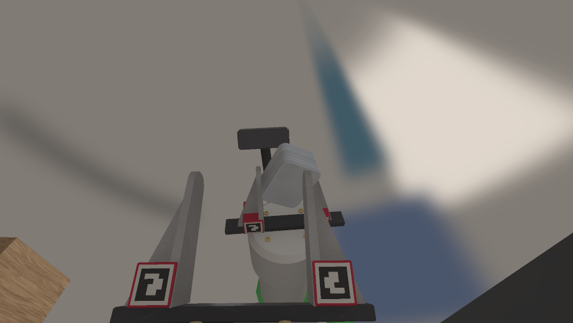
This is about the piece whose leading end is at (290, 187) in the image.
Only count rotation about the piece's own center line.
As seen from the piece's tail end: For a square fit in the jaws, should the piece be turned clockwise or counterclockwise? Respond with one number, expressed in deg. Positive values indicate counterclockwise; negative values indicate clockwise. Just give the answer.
-26.6
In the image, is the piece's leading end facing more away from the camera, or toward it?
toward
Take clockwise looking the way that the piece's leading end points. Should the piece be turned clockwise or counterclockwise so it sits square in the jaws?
clockwise
